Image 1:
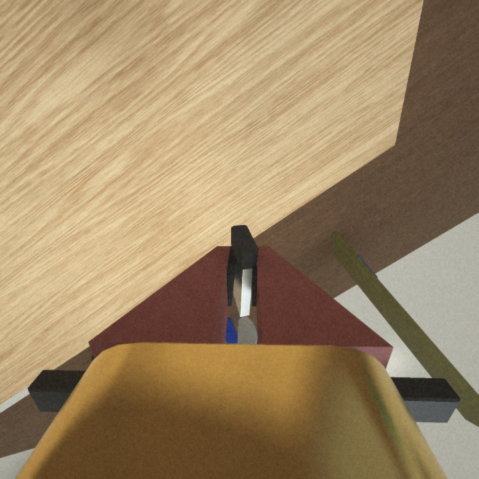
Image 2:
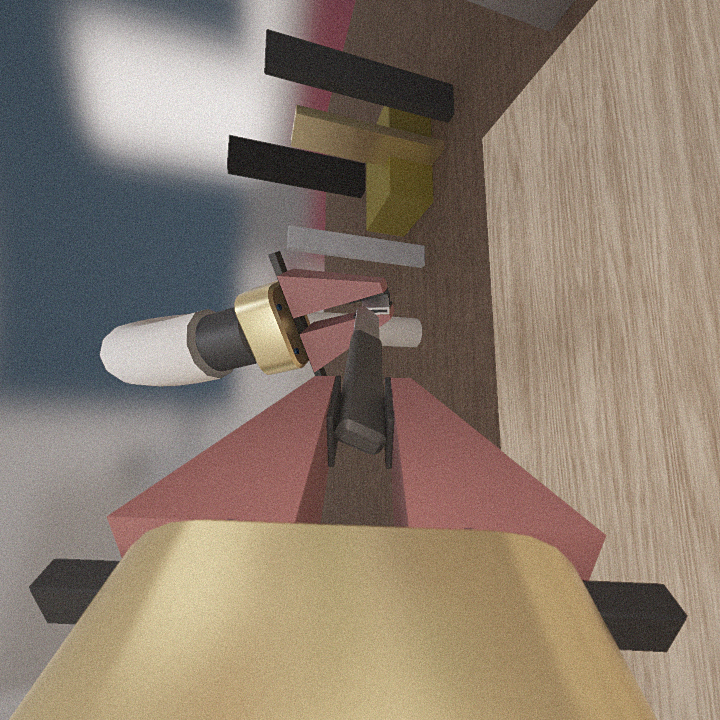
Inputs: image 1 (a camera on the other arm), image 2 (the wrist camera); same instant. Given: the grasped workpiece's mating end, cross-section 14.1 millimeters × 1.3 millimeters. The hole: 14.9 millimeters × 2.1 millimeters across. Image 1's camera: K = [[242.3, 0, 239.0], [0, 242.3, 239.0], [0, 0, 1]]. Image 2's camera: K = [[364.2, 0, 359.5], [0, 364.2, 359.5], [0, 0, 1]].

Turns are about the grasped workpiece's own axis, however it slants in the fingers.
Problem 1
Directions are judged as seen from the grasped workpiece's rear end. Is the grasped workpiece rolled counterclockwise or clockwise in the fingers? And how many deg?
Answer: clockwise, 26 degrees
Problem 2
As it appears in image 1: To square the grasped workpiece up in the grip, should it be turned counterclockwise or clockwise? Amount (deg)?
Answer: clockwise, 26 degrees
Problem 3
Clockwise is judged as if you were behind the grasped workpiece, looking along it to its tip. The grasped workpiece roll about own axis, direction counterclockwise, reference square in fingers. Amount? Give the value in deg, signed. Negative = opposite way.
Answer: -26
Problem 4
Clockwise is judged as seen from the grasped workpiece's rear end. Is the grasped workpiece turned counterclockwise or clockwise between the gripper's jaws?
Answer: clockwise
